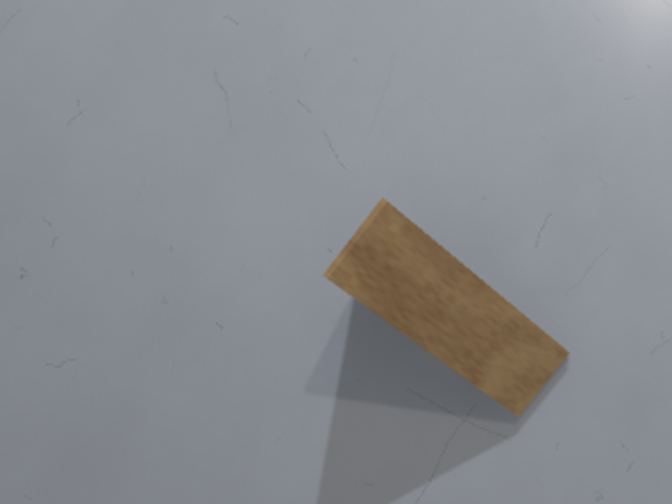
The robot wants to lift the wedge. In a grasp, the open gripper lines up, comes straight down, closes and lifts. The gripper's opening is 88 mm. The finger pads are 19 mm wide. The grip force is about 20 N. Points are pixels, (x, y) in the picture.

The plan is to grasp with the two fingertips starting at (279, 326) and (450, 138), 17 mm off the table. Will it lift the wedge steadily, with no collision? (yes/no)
yes
